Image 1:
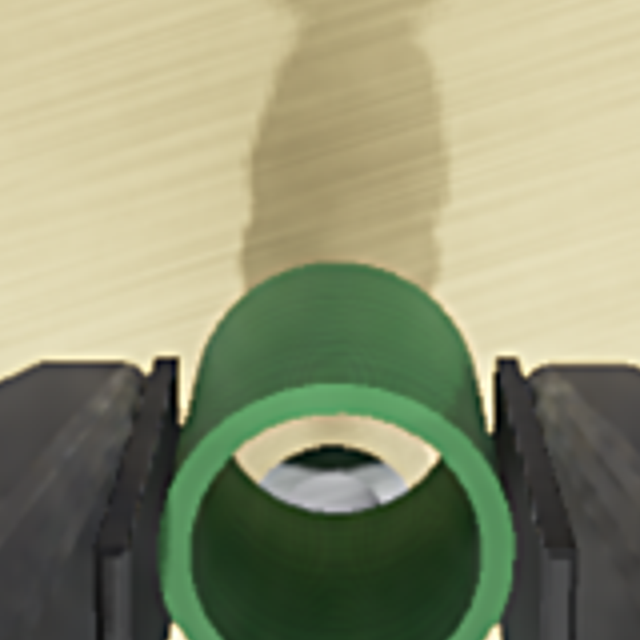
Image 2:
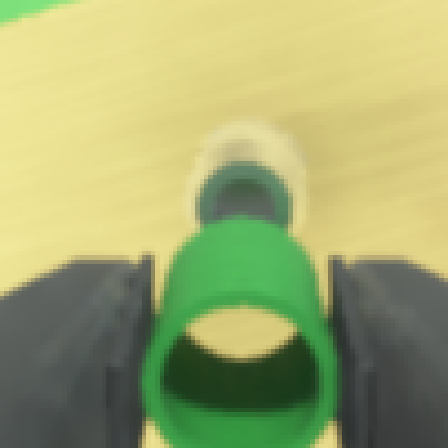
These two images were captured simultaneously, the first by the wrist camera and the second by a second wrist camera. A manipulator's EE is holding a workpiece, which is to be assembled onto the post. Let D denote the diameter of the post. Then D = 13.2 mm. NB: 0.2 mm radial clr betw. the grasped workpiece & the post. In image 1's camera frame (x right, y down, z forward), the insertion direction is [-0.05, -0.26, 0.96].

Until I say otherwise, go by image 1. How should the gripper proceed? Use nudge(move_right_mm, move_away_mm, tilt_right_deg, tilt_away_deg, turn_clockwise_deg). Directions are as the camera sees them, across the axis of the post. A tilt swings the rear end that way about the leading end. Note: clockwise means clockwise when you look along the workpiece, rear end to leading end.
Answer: nudge(-1.2, 8.4, 2, 0, 0)
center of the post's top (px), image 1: (331, 526)
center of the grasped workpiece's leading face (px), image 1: (336, 400)
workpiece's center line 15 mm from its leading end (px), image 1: (336, 482)
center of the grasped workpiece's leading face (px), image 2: (241, 295)
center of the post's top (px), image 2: (244, 210)
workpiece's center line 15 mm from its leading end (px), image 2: (241, 343)
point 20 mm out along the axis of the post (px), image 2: (235, 261)
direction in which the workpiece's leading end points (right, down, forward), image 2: [0.00, -0.26, 0.96]
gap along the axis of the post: 2.2 mm
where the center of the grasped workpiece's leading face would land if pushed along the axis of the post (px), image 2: (242, 289)
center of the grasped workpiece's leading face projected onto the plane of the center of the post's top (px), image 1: (335, 389)
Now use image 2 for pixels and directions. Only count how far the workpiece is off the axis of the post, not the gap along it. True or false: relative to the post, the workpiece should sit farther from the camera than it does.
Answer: False
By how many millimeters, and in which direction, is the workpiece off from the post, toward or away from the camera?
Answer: 8.4 mm away from the camera
